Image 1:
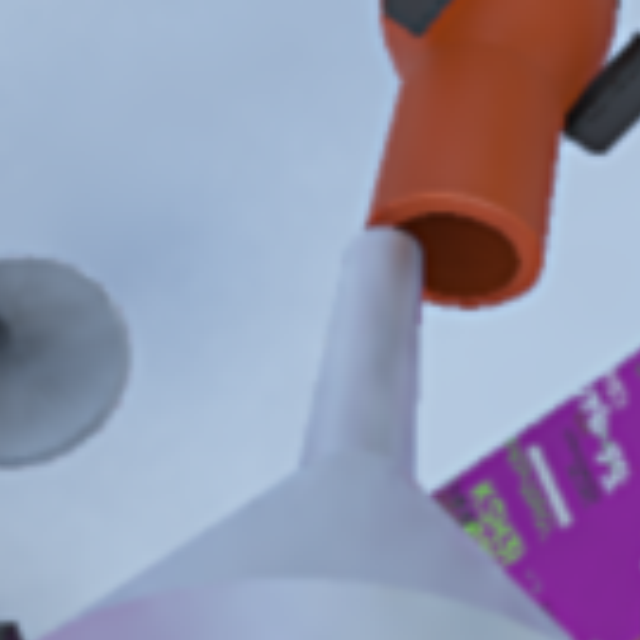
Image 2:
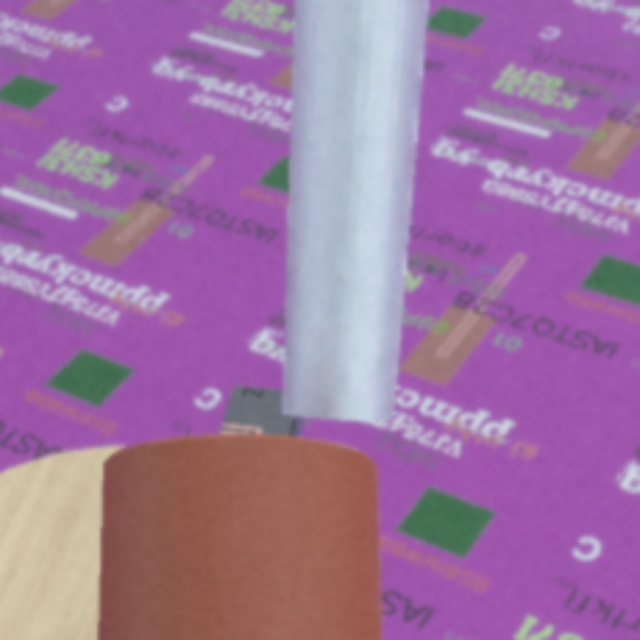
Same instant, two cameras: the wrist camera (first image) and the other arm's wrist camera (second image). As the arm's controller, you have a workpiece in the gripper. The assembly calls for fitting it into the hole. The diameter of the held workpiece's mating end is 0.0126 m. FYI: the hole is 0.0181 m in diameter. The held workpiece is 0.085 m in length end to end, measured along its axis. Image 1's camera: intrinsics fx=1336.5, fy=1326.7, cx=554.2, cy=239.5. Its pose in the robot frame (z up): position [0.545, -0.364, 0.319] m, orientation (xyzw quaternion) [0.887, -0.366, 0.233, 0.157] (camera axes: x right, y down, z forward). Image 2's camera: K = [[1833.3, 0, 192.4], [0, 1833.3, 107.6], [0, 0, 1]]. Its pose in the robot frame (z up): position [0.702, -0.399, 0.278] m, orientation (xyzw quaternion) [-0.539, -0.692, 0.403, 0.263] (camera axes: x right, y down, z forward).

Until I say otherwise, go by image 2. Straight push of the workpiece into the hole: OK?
Not yet. Swing the workpiece's tail end 4 degrees to the left and 15 degrees further from the camera, pivoting on its tip. Shift the workpiece 9 mm to the left and 2 mm nearer to the camera. Then guide it straight in.
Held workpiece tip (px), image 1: x=383, y=258
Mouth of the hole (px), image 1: x=452, y=256
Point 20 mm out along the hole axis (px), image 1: x=428, y=382
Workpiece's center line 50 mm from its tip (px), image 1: x=345, y=567
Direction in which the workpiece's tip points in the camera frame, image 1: [-0.03, -0.60, 0.80]
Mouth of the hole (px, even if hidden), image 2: x=239, y=463
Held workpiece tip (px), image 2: x=337, y=417
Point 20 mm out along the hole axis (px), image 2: x=239, y=250
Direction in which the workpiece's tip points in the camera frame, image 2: [-0.07, 0.99, -0.13]
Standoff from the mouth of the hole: 5 mm
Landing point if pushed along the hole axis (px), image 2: x=338, y=469
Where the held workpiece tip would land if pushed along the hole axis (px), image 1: x=389, y=231
